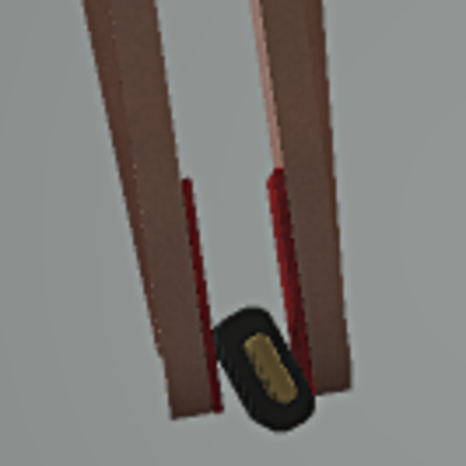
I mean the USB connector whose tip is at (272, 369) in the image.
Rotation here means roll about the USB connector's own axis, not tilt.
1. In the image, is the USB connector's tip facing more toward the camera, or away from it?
toward
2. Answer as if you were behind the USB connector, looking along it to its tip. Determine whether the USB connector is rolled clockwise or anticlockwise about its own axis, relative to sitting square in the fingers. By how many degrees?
clockwise, 19.8°
